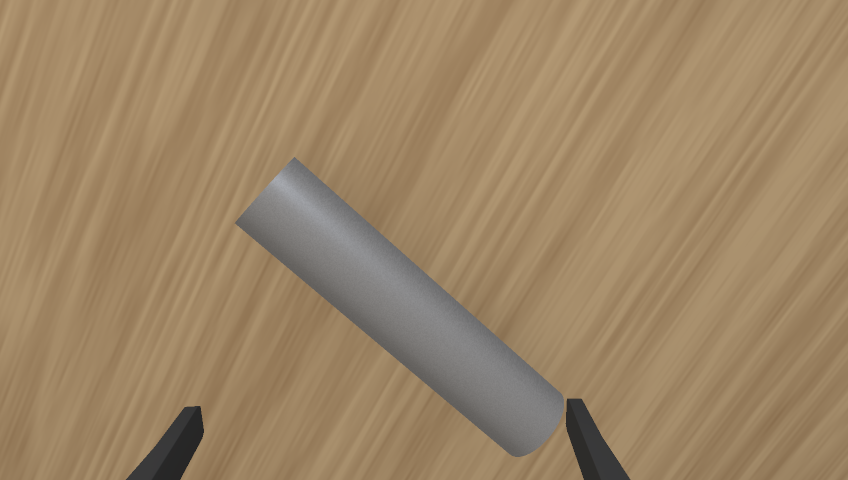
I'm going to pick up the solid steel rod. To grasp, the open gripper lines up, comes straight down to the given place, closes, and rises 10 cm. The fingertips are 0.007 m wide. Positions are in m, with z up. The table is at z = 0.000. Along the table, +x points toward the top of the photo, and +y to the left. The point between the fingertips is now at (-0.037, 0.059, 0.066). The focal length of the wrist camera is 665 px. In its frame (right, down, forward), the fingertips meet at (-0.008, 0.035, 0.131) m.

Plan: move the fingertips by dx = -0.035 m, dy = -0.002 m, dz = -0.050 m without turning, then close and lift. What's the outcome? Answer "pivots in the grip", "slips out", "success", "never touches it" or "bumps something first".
bumps something first

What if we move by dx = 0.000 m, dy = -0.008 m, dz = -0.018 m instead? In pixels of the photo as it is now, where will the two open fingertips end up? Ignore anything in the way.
(262, 373) and (584, 367)

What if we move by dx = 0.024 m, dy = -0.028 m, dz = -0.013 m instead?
(348, 282) and (700, 274)
